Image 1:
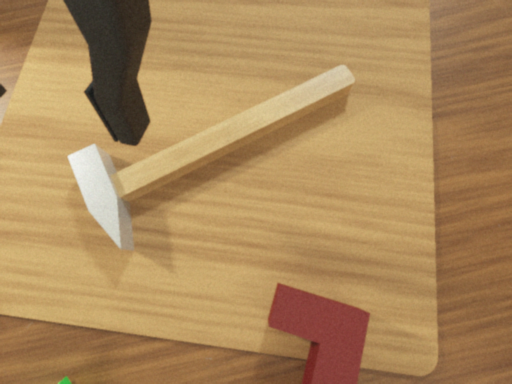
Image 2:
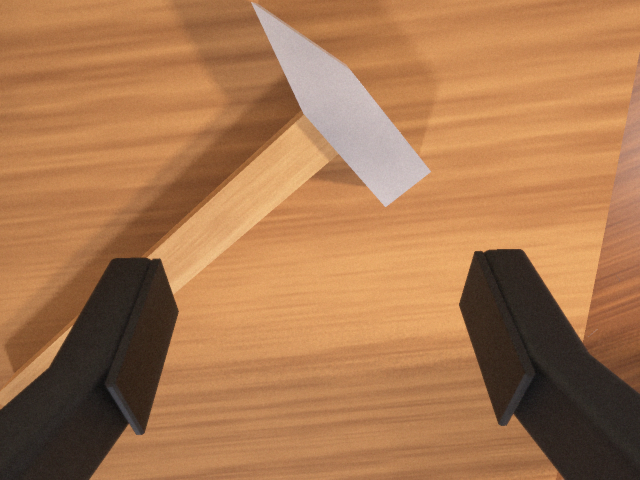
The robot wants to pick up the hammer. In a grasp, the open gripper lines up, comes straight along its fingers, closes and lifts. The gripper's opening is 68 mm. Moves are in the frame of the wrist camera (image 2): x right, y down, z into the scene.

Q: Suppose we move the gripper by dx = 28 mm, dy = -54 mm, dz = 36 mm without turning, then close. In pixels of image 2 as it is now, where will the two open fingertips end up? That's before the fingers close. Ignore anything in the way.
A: (301, 100) and (518, 95)

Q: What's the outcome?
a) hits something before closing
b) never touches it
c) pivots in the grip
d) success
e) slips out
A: b

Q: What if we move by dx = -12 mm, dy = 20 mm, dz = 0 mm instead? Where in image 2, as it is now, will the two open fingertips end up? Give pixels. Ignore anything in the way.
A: (117, 372) and (412, 364)

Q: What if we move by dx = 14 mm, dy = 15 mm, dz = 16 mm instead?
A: (244, 337) and (499, 331)
